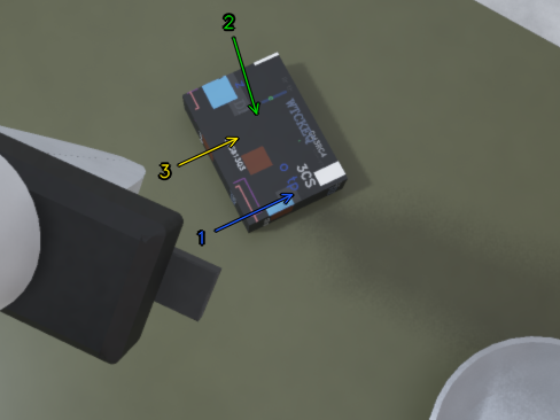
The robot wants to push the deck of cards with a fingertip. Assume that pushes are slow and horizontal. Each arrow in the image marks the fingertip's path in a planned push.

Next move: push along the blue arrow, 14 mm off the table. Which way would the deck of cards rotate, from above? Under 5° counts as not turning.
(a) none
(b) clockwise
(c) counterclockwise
c
